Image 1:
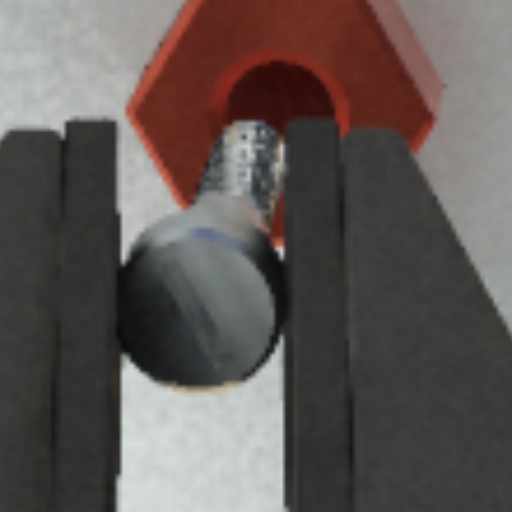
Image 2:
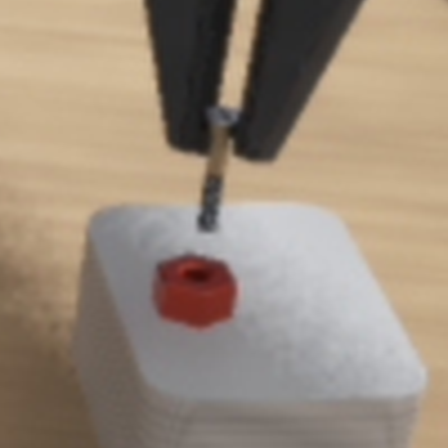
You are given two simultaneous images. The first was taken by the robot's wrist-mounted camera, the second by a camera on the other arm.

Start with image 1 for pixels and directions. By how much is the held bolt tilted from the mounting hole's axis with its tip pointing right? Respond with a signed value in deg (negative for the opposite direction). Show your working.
Tip at (250, 157)
10 mm back along its center line: (223, 235)
If it were straight, that would be at (222, 234)
The difference has a component of 0.8 px right
At about 28.74 px/mm, that's 0.8 / 28.74 = 0.0 mm
Its rear end leans asin(0.0 / 10) = 0° that way
Final answer: 0
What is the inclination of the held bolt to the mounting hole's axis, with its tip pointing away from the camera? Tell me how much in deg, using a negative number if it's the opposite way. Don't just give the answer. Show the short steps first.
Tip at (250, 157)
10 mm back along its center line: (223, 235)
If it were straight, that would be at (222, 234)
The difference has a component of 0.5 px farther from the camera
At about 27.49 px/mm, that's 0.5 / 27.49 = 0.0 mm
Its rear end leans asin(0.0 / 10) = 0° that way
Final answer: 0
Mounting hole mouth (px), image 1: (278, 118)
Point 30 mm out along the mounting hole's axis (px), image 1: (194, 363)
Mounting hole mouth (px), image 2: (197, 272)
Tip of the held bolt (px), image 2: (206, 229)
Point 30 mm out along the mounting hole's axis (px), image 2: (227, 89)
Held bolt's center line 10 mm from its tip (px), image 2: (216, 168)
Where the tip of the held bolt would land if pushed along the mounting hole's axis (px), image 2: (198, 274)
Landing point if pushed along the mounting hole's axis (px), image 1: (268, 105)
